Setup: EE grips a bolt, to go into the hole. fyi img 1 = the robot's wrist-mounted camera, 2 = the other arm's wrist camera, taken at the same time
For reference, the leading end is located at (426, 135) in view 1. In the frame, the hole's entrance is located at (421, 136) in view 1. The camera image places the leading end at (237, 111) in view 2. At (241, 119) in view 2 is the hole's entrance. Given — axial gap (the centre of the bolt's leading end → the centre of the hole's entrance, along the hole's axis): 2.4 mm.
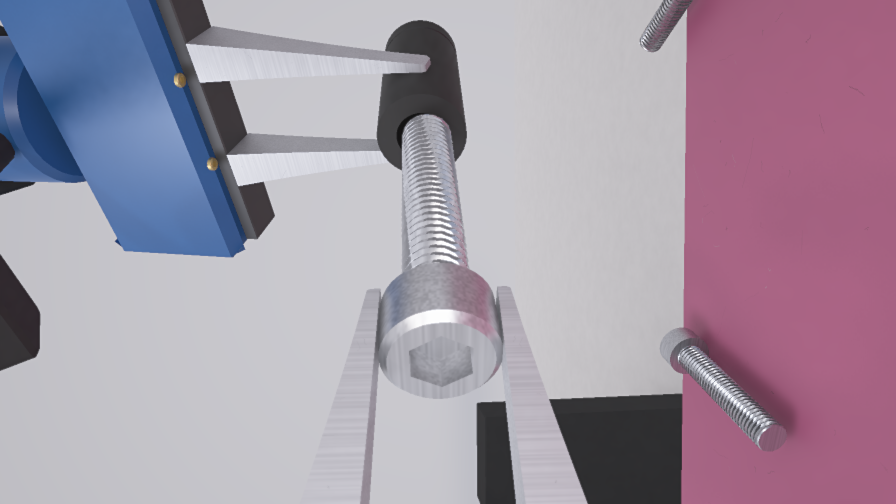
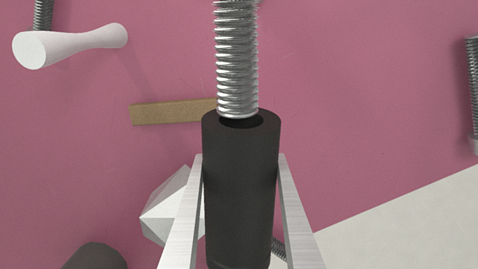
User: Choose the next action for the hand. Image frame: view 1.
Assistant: Tilt the bolt's rear end 2° to the far side, pivoting on its leading end. Shift the bolt 1.5 mm left and 1.5 mm to the far side. Then slide it straight in.
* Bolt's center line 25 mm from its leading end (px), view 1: (429, 174)
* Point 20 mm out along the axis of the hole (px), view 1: (422, 168)
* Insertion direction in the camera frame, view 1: [-0.04, -0.63, 0.78]
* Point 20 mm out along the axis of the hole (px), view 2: (242, 65)
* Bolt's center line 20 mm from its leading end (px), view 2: (236, 57)
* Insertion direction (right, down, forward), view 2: [-0.02, 0.90, 0.43]
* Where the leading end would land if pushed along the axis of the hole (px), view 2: (237, 117)
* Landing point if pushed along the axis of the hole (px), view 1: (426, 132)
